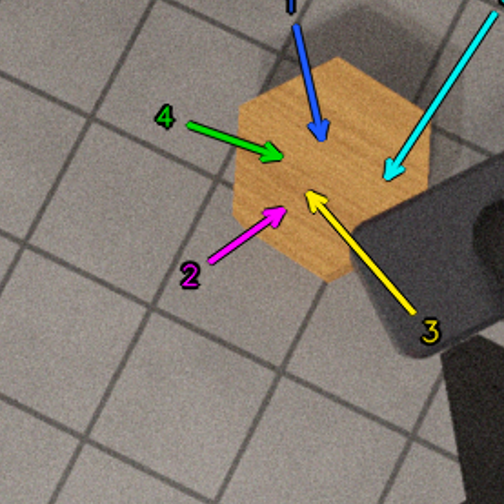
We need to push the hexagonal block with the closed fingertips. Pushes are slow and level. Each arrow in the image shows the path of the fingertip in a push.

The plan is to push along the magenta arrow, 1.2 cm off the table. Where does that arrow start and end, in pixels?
From (211, 261) to (281, 210)

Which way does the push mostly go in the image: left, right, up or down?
right

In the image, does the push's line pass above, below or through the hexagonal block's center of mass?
Through it

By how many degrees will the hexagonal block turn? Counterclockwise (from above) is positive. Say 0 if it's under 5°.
0
